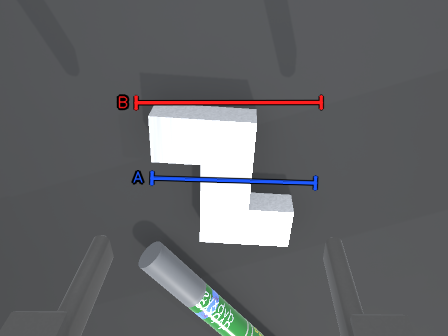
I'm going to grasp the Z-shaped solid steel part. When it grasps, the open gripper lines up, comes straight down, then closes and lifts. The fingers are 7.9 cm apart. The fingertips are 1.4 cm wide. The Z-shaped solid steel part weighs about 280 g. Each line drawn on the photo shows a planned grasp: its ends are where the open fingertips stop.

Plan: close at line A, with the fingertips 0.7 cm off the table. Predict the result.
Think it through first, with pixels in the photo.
Open fingertips: (152, 178) and (315, 183)
Way in: clear.
The fingers overlap it by 0.6 cm from their tips.
Width at the pads: 2.3 cm
Once gripped, the pads press on it head-on.
Weight: about 280 g
Center of mass: (226, 179), 0.1 cm horizontally from the middle of where it's gripped
The pads can hold that.
Answer: It's held firmly, and lifts cleanly.
